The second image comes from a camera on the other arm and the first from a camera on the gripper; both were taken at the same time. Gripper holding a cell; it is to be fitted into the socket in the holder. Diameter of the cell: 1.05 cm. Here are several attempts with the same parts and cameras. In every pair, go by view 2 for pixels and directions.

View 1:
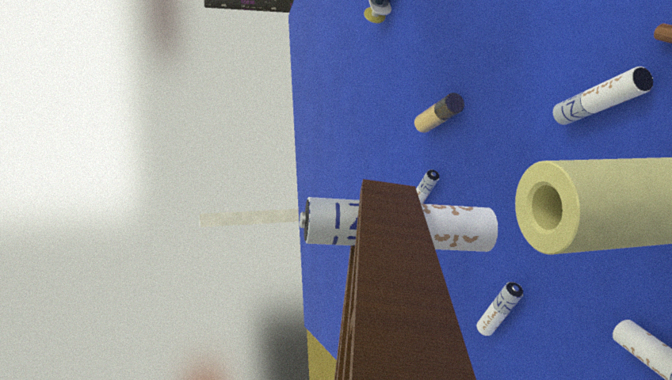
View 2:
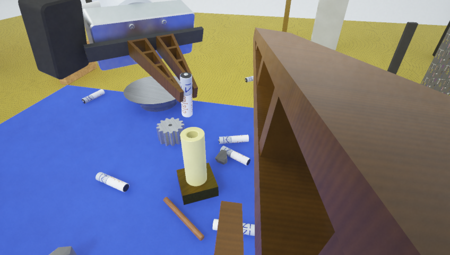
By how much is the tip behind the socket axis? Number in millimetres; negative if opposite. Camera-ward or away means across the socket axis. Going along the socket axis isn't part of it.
6.2

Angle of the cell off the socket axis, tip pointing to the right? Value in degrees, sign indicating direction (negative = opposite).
-3

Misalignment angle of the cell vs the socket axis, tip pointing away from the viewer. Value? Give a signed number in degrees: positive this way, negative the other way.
8
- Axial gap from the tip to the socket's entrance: 20.2 mm

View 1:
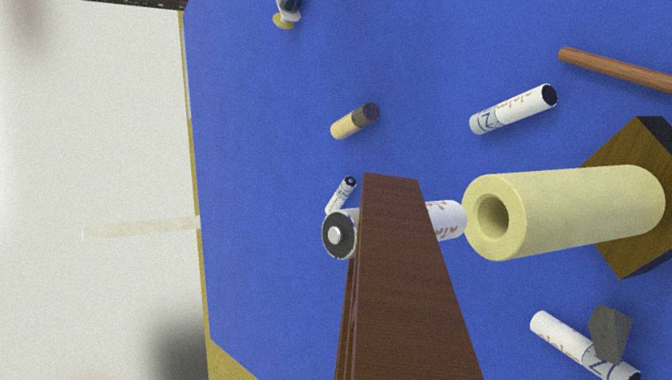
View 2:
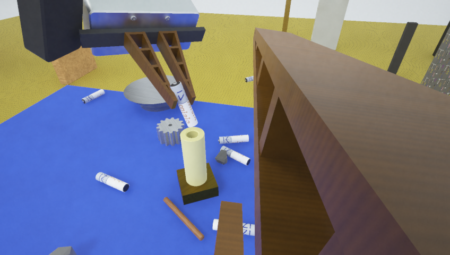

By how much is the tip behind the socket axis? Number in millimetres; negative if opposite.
-1.6

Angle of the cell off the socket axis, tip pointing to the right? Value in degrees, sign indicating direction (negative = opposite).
16

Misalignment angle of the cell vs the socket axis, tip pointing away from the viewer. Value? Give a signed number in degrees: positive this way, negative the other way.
-7
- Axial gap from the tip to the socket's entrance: 12.6 mm
